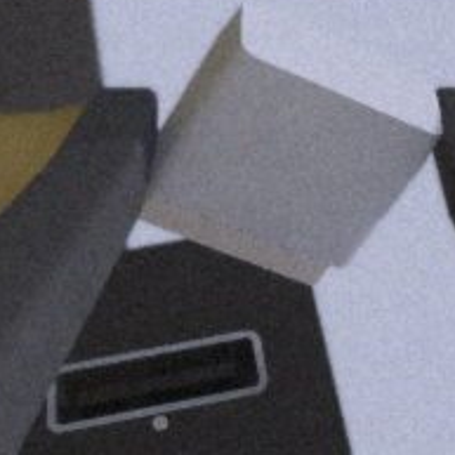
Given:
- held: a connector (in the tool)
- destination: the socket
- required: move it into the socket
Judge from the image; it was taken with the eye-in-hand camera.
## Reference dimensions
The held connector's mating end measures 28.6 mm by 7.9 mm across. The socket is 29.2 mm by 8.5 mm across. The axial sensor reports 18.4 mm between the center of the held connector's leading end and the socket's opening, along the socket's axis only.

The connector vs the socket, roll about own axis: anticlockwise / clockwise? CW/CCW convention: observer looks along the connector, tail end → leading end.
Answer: Clockwise

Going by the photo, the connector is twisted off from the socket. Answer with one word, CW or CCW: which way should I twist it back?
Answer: CCW

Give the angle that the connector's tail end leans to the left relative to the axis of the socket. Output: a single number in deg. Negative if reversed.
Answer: -31.9

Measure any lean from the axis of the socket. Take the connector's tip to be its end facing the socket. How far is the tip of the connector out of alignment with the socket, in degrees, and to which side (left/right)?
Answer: 31.9 degrees, left

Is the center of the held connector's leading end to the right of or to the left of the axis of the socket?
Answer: Right

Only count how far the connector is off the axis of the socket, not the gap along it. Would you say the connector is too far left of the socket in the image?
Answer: No

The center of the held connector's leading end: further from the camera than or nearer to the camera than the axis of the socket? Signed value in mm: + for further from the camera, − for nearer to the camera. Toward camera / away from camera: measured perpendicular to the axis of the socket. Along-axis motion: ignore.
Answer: 7.0

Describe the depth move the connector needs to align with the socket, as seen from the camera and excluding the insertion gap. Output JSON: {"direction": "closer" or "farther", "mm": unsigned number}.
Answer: {"direction": "closer", "mm": 7.0}

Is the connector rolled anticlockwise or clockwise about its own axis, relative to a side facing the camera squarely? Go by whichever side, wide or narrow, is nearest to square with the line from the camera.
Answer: Anticlockwise
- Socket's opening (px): (156, 379)
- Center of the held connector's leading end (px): (228, 234)
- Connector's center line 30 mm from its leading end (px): (330, 84)
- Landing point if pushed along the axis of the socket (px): (238, 320)
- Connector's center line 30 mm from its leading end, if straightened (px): (208, 70)
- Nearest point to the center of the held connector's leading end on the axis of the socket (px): (140, 292)
